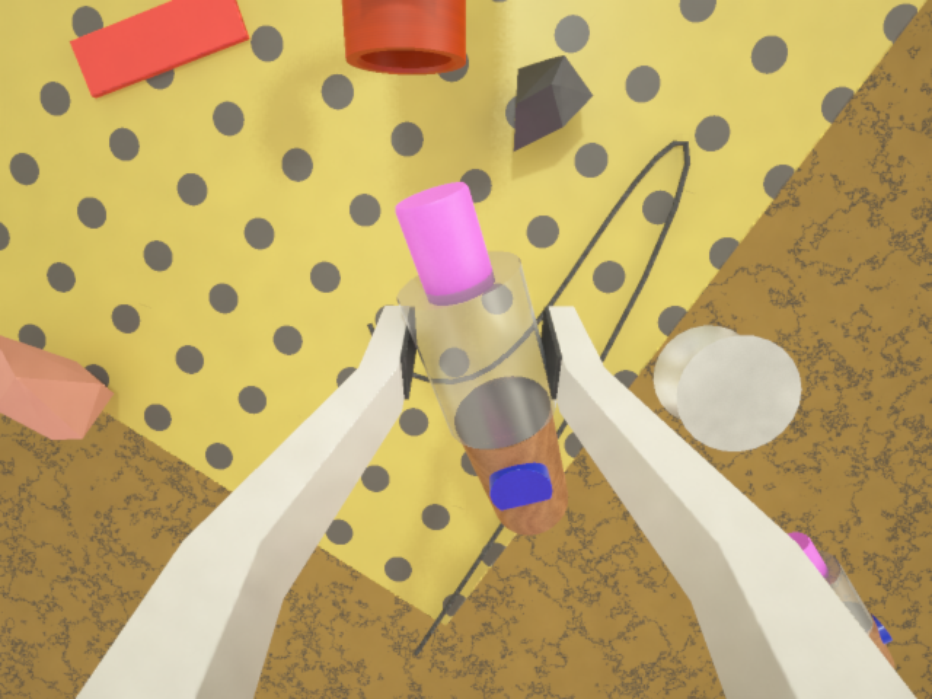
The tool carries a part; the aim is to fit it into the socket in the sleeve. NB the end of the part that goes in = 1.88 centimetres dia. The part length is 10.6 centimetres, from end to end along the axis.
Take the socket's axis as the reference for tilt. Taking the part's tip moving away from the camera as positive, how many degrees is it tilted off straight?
-9°

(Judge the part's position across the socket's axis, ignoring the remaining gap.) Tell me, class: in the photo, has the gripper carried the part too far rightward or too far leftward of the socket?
It has carried it too far rightward.

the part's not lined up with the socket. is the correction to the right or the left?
to the left

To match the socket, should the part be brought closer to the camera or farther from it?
Closer

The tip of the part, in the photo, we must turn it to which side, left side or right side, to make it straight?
right

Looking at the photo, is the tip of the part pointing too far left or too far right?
It's pointing too far left.
